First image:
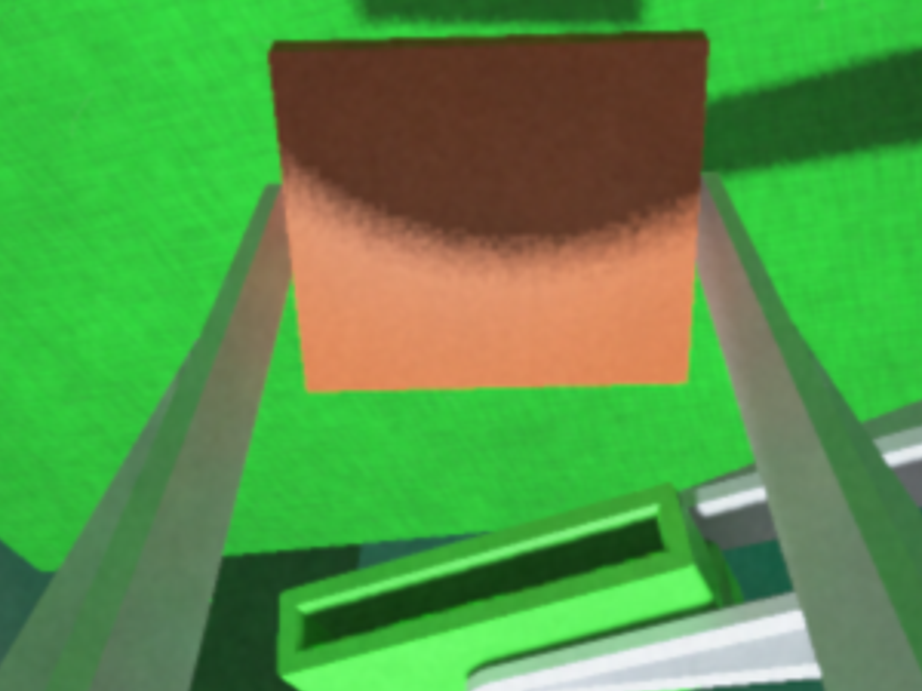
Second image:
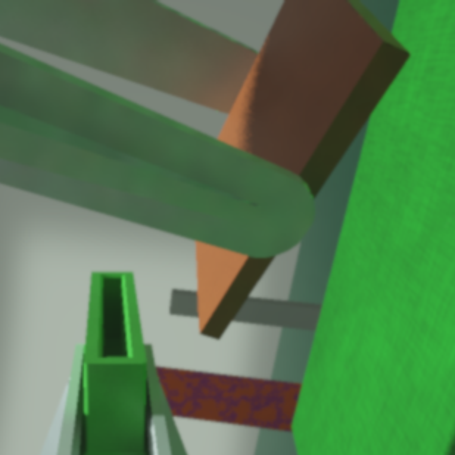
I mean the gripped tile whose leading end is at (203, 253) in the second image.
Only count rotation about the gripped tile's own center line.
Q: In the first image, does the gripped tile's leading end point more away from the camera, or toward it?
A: Away
